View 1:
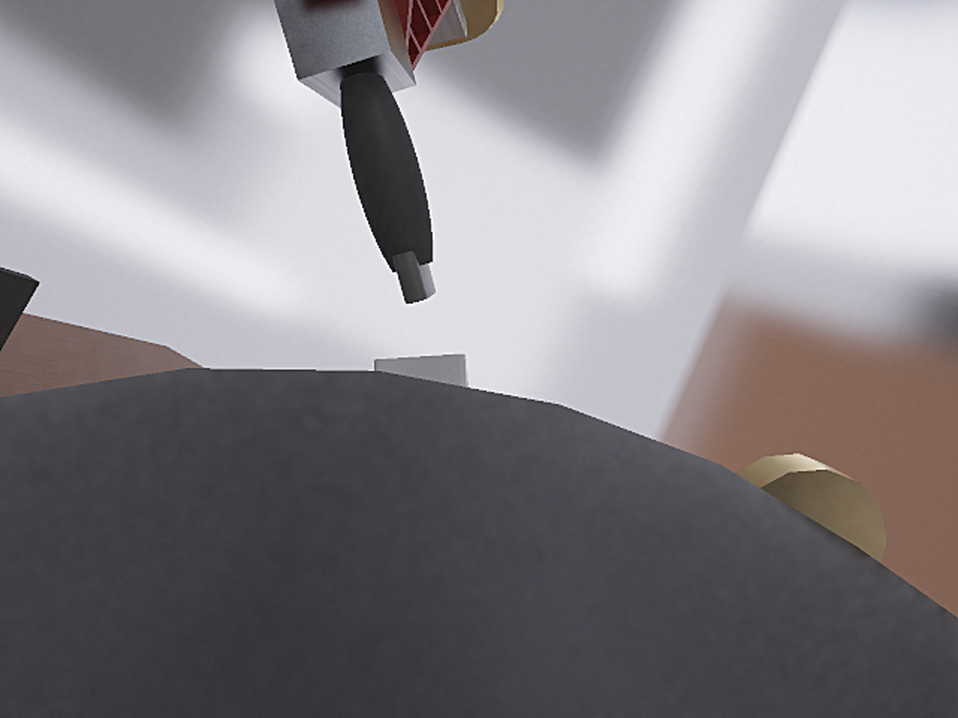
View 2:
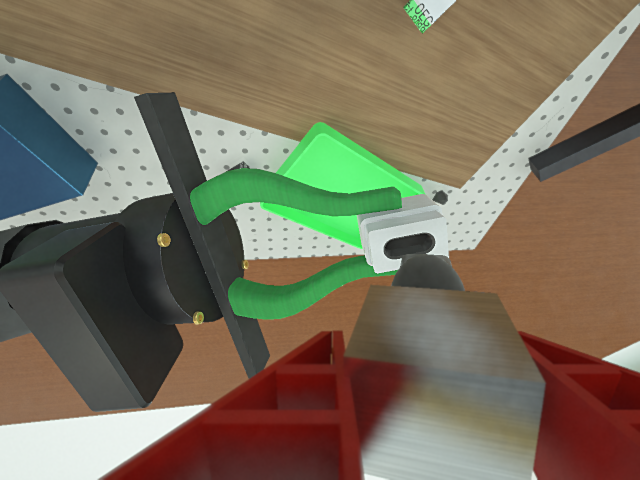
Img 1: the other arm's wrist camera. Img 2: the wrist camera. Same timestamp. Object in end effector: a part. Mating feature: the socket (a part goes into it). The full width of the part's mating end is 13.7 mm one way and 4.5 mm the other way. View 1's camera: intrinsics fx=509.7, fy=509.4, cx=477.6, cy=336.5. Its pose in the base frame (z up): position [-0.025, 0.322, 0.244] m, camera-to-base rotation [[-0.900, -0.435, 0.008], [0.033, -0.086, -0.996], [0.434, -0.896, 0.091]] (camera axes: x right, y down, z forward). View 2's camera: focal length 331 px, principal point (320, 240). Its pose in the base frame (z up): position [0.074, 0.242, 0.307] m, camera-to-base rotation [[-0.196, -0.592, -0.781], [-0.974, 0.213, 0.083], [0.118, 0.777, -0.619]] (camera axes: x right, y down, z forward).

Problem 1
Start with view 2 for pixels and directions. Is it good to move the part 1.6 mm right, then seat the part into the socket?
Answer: No. That move goes the wrong way. Tilt the part's rear end 17° right and 7° down in the image, pivoting on its tip. Twist it 8° counterclockwise, as seen from its rear end. Move the part 1.6 mm left. Then guide it straight in.
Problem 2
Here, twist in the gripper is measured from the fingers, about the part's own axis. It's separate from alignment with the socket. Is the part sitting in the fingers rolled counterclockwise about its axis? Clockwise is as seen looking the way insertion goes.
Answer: Yes
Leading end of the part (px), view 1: (421, 298)
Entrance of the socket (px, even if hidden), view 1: (425, 359)
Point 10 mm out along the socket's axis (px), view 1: (422, 308)
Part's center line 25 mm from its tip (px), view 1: (386, 170)
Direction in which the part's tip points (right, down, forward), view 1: [0.25, 0.95, 0.18]
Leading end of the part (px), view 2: (425, 261)
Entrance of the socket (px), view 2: (409, 246)
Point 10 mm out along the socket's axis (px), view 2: (417, 259)
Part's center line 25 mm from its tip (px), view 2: (427, 295)
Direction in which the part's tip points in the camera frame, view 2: [0.28, -0.25, 0.93]
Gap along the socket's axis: 12.2 mm
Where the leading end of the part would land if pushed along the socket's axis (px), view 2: (414, 244)
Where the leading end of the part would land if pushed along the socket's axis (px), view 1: (425, 359)
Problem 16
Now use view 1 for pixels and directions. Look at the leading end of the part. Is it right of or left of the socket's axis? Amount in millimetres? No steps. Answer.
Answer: 0.1 mm left
